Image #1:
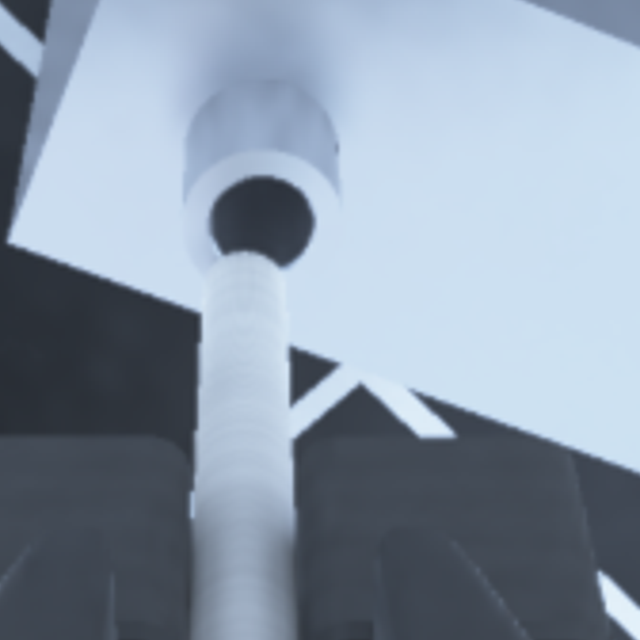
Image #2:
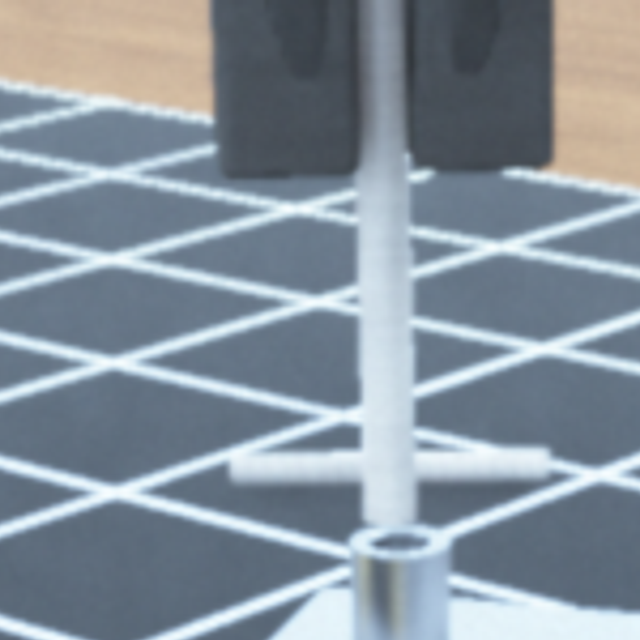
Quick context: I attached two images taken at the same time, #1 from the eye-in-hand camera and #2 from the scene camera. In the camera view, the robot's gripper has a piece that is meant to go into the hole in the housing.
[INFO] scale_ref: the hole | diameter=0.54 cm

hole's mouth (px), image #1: (262, 226)
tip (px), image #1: (244, 291)
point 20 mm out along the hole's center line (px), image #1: (264, 415)
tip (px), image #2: (391, 519)
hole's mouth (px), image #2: (399, 541)
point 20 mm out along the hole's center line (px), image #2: (396, 306)
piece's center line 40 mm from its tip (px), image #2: (378, 21)
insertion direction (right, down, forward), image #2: [0.01, 0.90, 0.43]
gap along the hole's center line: 3 mm
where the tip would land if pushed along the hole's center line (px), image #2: (391, 550)
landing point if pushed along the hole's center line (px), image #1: (244, 268)

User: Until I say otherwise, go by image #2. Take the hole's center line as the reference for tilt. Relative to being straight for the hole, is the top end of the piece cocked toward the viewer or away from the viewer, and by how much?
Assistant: Away from the viewer, 6°

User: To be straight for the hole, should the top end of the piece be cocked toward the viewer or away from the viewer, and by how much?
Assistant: Toward the viewer, 6°

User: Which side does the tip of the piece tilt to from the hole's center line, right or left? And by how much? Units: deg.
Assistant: right, 1°

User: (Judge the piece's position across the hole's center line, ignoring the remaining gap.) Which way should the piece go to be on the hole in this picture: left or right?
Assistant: right

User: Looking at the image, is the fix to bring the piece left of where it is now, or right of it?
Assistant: The fix is to bring it right.

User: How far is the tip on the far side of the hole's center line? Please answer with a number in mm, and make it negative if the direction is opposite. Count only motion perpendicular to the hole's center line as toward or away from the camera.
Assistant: -2

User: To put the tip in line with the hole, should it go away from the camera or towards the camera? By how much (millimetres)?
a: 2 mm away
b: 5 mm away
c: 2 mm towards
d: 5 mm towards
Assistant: a
